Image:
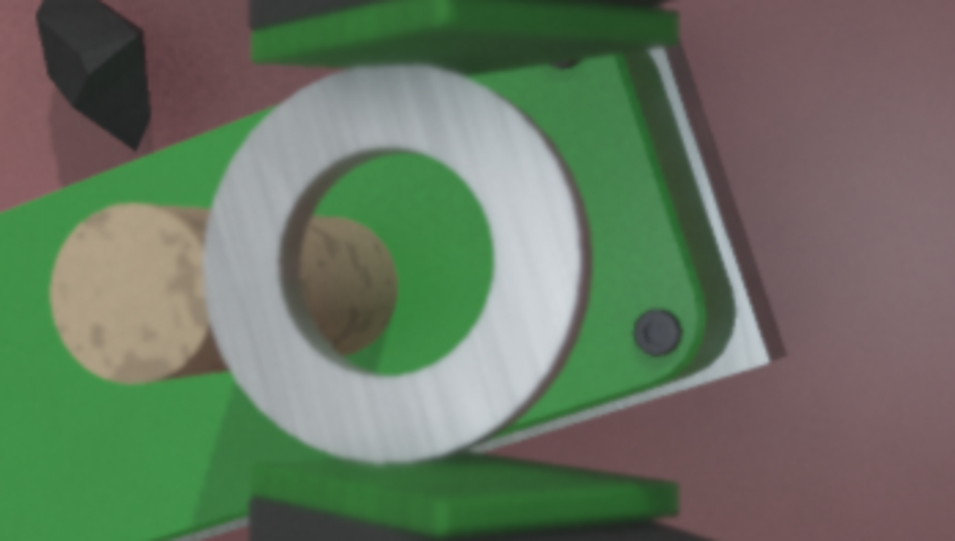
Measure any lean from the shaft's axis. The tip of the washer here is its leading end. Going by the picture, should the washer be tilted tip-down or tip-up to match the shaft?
tip-up
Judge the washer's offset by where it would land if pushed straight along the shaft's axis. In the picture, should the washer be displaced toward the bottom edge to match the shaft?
Yes
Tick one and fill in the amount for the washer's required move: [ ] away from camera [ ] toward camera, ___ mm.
Away from camera, 28.3 mm
